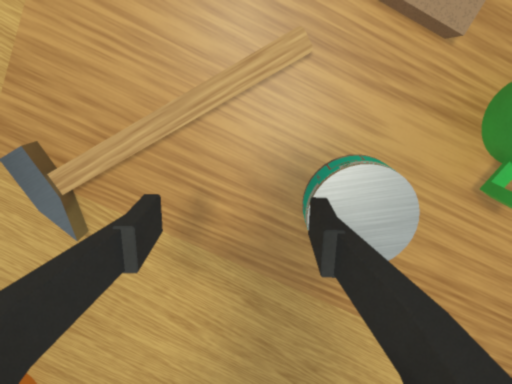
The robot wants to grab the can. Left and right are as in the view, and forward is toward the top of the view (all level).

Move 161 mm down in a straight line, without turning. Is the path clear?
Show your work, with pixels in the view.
Path of the gripper's tip: (235, 215) to (246, 148)
Height above the table: 138 mm to -23 mm
After 138 mm, a finger hits the table at (295, 166).
Answer: No
